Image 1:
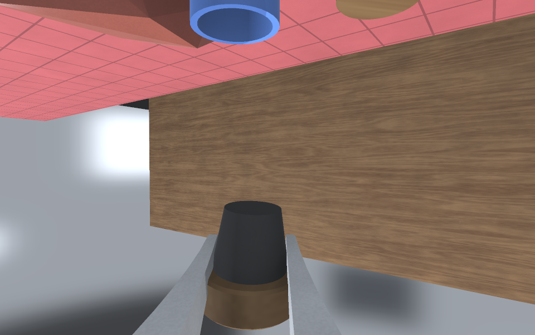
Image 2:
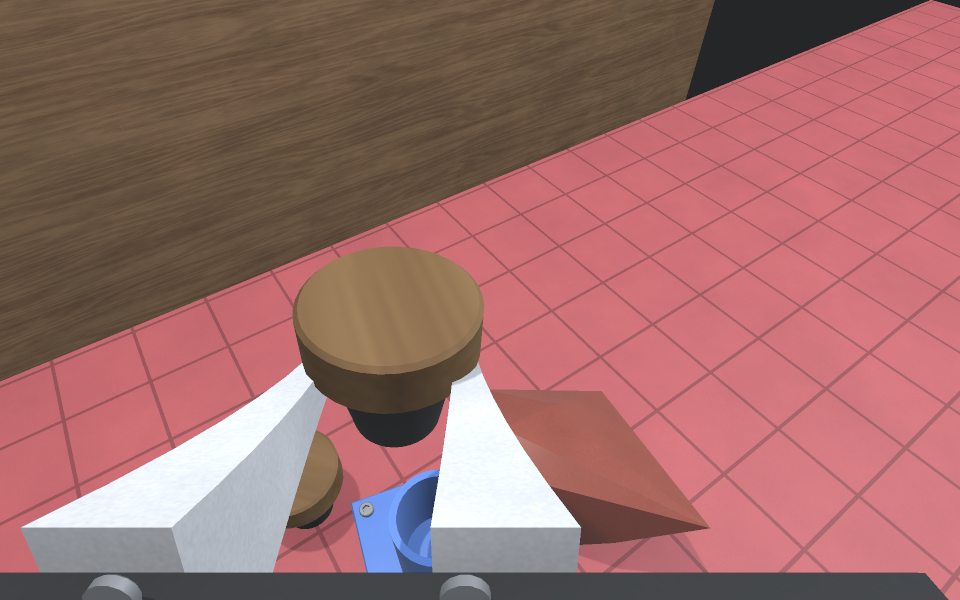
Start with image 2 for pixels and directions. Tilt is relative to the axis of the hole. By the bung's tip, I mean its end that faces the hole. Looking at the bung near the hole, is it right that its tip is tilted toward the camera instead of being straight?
Yes
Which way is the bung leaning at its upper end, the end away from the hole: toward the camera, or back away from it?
Back away from it
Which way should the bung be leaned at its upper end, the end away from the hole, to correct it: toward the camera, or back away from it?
Toward the camera
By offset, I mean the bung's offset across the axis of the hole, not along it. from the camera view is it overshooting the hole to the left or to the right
to the left
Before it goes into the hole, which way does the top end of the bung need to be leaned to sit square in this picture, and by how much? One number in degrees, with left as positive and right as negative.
4°
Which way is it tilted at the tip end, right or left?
left
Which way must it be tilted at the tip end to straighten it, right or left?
right
